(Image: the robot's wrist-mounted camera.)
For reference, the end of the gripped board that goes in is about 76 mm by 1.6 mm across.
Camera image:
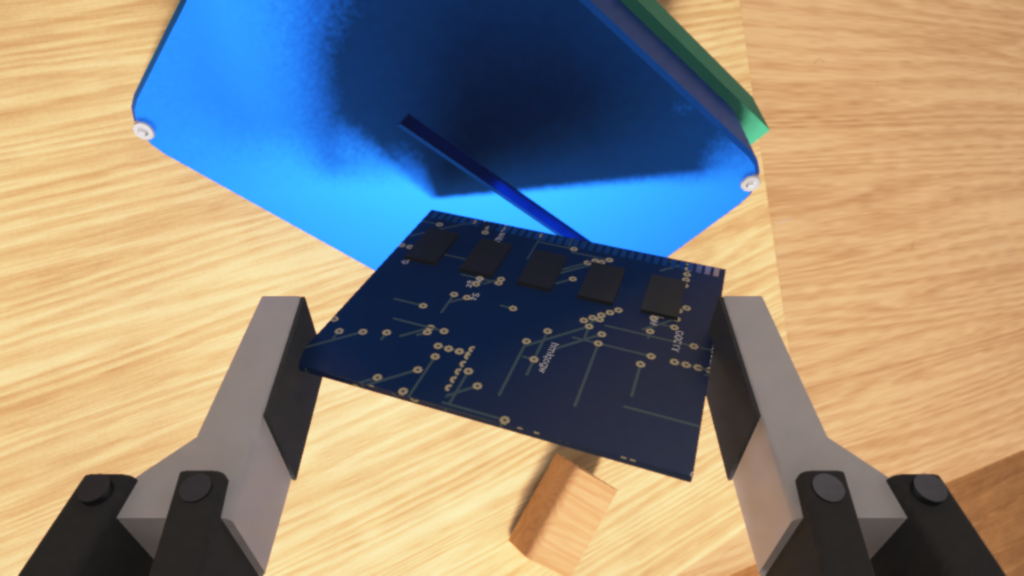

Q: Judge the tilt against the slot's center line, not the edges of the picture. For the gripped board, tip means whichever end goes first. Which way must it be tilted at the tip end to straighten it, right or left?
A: left
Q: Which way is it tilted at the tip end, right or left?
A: right
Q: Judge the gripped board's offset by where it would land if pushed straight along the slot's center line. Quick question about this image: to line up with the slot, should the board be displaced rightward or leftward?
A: It should be displaced leftward.
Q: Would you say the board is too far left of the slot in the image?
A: No
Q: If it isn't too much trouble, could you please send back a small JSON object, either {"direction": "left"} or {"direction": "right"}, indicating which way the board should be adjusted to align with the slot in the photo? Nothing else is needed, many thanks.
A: {"direction": "left"}
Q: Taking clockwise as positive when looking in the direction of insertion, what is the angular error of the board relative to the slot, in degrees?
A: -41°
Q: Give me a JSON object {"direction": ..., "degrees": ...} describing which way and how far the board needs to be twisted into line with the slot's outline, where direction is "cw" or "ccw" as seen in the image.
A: {"direction": "cw", "degrees": 41}
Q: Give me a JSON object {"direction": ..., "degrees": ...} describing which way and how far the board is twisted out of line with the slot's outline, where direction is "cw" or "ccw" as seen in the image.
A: {"direction": "ccw", "degrees": 41}
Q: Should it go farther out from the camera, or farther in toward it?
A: Farther out from the camera, 1.1 mm.
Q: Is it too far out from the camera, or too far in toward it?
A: Too far in toward the camera, 1.1 mm.
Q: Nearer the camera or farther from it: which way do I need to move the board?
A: Farther from it.
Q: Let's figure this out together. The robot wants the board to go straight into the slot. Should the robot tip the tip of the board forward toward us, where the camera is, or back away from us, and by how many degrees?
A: Forward toward us, 10 degrees.
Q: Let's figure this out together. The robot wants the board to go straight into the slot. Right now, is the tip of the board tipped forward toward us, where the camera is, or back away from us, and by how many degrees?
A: Back away from us, 10 degrees.
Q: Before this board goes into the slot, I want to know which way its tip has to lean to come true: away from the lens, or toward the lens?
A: Toward the lens
